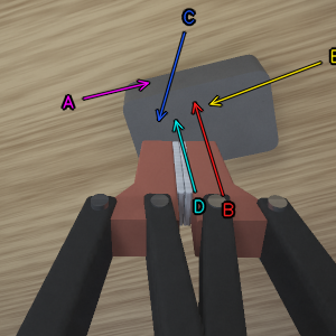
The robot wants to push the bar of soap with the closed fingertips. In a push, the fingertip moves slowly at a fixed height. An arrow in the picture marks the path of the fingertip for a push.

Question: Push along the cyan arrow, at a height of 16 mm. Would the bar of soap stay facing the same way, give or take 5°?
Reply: No
